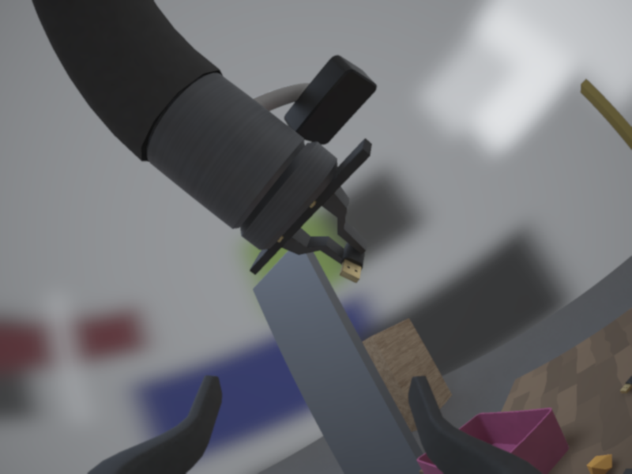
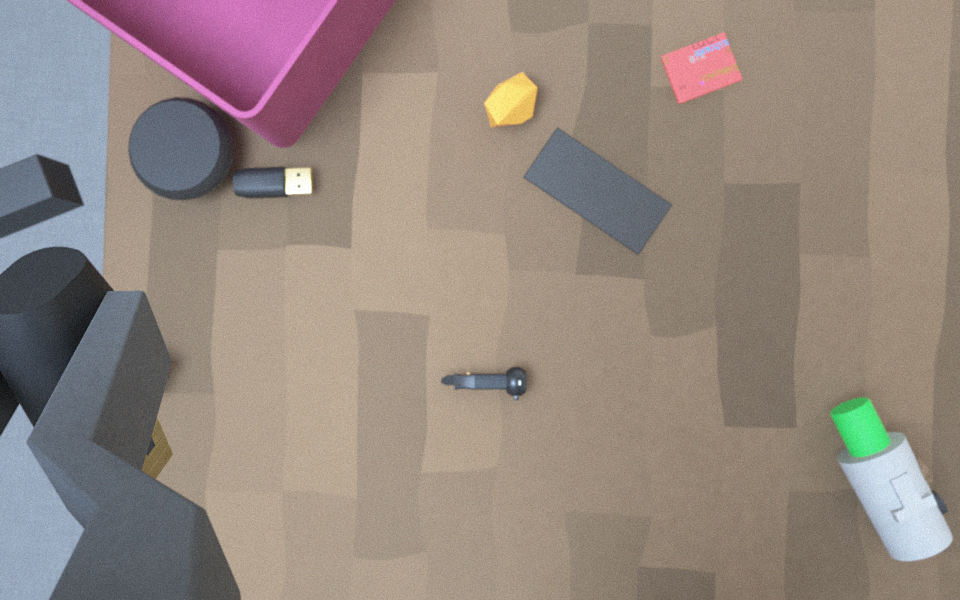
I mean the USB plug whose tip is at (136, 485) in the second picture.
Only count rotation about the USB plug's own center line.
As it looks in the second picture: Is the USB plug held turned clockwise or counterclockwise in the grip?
Clockwise
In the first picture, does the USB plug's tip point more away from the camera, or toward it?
Toward
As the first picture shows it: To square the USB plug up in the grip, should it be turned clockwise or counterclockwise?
Clockwise
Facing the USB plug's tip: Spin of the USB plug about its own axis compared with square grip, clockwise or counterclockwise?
Counterclockwise
